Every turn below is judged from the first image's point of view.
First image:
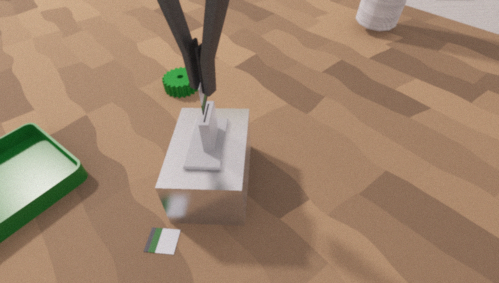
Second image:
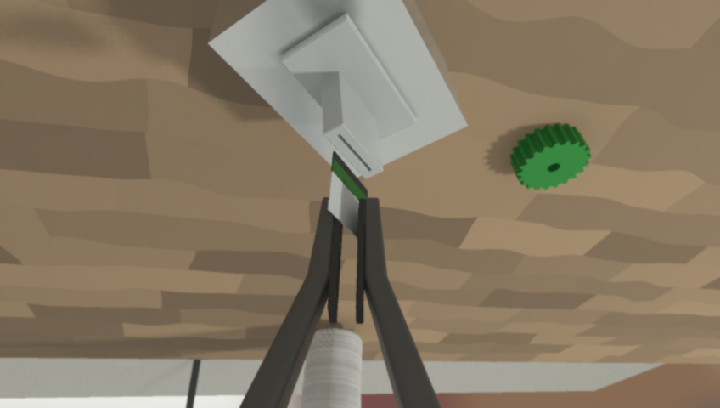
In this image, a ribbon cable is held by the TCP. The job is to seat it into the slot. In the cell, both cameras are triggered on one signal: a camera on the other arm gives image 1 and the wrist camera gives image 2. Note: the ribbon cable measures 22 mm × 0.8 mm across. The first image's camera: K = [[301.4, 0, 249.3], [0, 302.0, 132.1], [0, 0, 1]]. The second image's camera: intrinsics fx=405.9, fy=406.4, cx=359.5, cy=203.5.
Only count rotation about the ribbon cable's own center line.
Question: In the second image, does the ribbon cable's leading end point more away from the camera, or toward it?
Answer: Away
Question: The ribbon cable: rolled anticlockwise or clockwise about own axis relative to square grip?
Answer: Anticlockwise
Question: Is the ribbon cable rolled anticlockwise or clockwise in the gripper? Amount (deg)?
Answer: Anticlockwise, 31°
